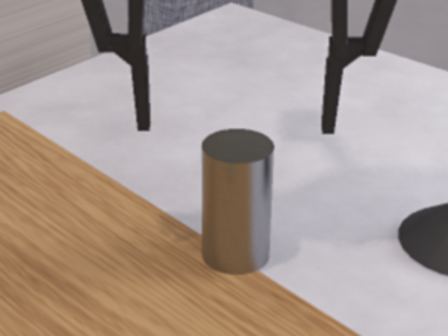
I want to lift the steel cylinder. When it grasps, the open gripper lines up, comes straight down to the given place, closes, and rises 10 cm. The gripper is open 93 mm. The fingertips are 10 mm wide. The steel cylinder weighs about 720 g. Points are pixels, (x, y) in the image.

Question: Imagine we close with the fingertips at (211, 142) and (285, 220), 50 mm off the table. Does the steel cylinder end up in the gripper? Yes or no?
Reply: Yes
